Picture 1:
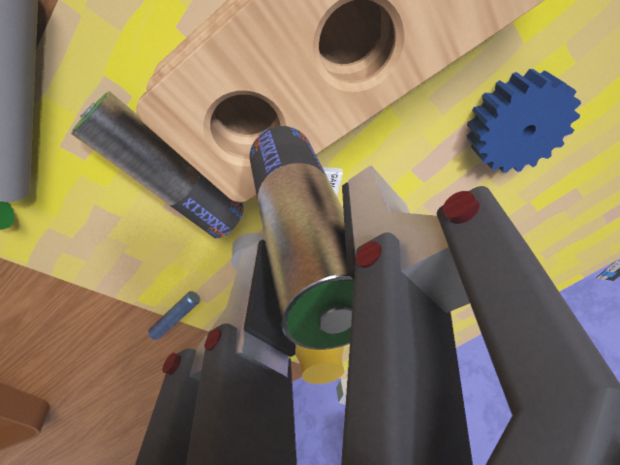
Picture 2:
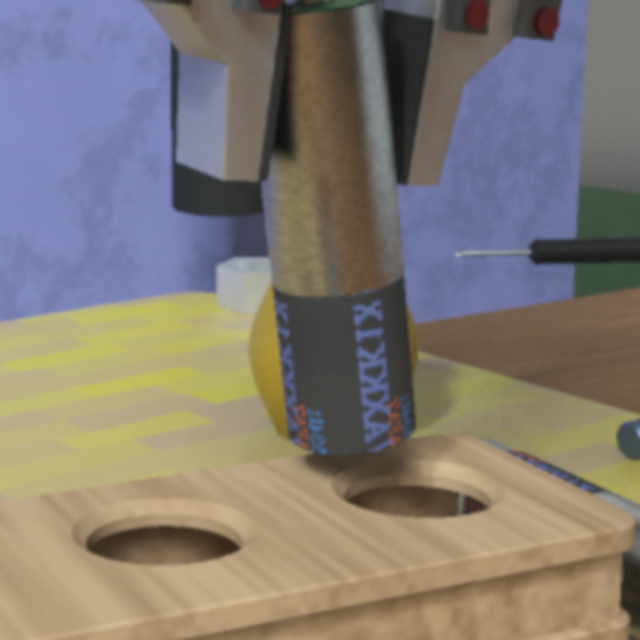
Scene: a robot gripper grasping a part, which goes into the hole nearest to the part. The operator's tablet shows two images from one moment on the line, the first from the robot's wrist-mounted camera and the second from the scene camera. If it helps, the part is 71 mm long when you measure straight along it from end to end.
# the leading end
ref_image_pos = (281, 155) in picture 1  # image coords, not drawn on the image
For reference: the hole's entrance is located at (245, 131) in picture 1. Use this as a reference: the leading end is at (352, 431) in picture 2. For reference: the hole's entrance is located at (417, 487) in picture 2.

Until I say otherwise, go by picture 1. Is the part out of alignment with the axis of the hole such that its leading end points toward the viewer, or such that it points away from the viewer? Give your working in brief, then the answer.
Leading end at (281, 155)
50 mm back along its center line: (313, 250)
If it were straight, that would be at (293, 266)
The difference has a component of 13.4 px toward the viewer
At about 2.96 px/mm, that's 13.4 / 2.96 = 4.5 mm
Its tail end leans asin(4.5 / 50) = 5° that way, so its leading end points away from the viewer
=> away
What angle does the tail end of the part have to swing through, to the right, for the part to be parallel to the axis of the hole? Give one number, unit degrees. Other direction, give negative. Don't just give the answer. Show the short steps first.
Leading end at (281, 155)
50 mm back along its center line: (313, 250)
If it were straight, that would be at (293, 266)
The difference has a component of 19.7 px to the right
At about 4.25 px/mm, that's 19.7 / 4.25 = 4.6 mm
Its tail end leans asin(4.6 / 50) = 5° that way, so its leading end points to the left
=> -5
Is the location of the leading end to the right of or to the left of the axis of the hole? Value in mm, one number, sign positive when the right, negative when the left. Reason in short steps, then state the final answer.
Leading end at (281, 155), hole at (245, 131)
Gap along the axis ≈ 6.9 mm
Pushed straight in, it lands at (279, 145)
Its miss has a component of 33.3 px to the right
Scale that way ≈ 2.96 px/mm
Offset = 33.3 / 2.96 = 11.2 mm
=> 11.2
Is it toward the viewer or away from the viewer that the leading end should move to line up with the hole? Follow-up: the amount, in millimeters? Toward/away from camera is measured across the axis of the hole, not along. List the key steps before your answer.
Picture 1: leading end at (281, 155), hole at (245, 131)
Picture 2: leading end at (352, 431), hole at (417, 487)
Let g be the gap along the axis, d the offset away from picture 1's camera, and s the offset to the right in picture 1
s ≈ 11.3 mm
In picture 1 it looks 7.2 mm out along the axis: 0.46 g + 0.88 d - 0.08 s = 7.2
In picture 2 it looks 8.6 mm out along the axis: 0.94 g + 0.33 d + 0.03 s = 8.6
Solving: g = 6.8 mm, d = 5.7 mm
=> 5.7 mm toward
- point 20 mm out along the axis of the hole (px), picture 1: (245, 163)
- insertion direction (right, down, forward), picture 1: [-0.11, -0.67, 0.73]
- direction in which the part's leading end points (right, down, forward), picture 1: [-0.21, -0.59, 0.78]
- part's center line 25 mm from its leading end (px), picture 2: (338, 285)
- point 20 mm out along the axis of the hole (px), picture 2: (420, 366)
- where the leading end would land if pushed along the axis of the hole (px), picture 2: (351, 471)
